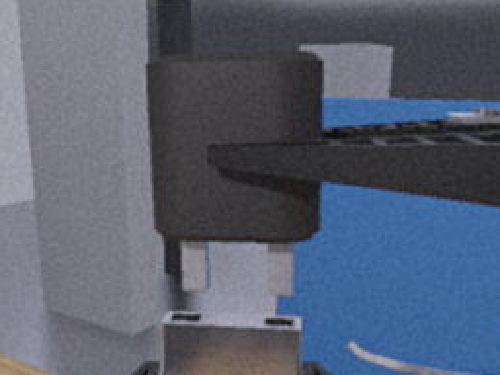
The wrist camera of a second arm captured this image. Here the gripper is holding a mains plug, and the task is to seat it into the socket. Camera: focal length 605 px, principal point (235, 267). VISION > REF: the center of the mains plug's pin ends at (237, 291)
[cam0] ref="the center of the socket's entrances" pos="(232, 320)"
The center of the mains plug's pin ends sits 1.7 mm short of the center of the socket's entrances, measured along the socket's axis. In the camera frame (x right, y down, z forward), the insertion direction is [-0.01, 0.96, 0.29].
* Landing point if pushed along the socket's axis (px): (237, 297)

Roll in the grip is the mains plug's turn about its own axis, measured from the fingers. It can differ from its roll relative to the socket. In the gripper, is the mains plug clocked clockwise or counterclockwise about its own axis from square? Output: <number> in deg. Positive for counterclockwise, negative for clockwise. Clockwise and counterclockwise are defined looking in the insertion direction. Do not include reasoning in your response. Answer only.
-5

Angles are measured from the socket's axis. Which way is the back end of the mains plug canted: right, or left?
It's canted left.

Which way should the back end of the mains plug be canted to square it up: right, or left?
It should be canted right.

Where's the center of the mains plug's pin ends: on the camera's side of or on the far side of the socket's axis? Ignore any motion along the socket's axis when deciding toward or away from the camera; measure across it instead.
Far side
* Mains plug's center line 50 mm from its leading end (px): (234, 90)
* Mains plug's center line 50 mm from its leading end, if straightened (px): (240, 90)

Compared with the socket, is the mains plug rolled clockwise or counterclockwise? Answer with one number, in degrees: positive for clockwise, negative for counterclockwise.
5
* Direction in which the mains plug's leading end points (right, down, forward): [0.02, 0.96, 0.27]

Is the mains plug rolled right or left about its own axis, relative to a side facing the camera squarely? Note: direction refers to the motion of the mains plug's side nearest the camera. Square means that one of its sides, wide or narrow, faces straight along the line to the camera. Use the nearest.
Left
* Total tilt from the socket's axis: 2 degrees
